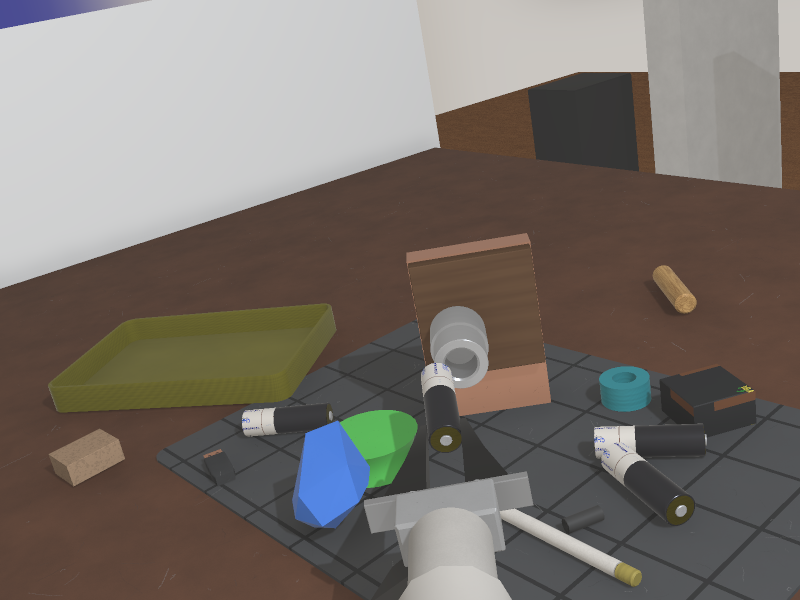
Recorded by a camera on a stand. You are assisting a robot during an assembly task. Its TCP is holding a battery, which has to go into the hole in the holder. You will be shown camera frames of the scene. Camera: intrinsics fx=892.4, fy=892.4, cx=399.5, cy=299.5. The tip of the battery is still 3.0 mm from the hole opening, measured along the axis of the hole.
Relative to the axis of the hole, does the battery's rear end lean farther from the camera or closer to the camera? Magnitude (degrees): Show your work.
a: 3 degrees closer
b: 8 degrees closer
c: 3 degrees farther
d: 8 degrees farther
Tip at (436, 375)
50 mm back along its center line: (443, 419)
If it were straight, that would be at (438, 411)
The difference has a component of 9.4 px farther from the camera
At about 1.42 px/mm, that's 9.4 / 1.42 = 6.6 mm
Its rear end leans asin(6.6 / 50) = 8° that way, so its tip points closer to the camera
=> d
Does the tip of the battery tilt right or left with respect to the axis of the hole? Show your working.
Tip at (436, 375)
50 mm back along its center line: (443, 419)
If it were straight, that would be at (438, 411)
The difference has a component of 4.1 px right
At about 1.61 px/mm, that's 4.1 / 1.61 = 2.5 mm
Its rear end leans asin(2.5 / 50) = 3° that way, so its tip points left
=> Left
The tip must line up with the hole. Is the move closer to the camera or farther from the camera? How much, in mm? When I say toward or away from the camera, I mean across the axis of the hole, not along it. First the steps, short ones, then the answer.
Tip at (436, 375), hole at (461, 364)
Gap along the axis ≈ 3.0 mm
Pushed straight in, it lands at (436, 373)
Its miss has a component of 7.2 px farther from the camera
Scale that way ≈ 1.34 px/mm
Offset = 7.2 / 1.34 = 5.4 mm
=> Closer, 5.4 mm
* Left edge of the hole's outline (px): (444, 365)
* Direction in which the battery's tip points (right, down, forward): [-0.05, -0.48, 0.88]
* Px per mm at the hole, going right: 1.5
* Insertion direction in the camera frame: [0.01, -0.36, 0.93]
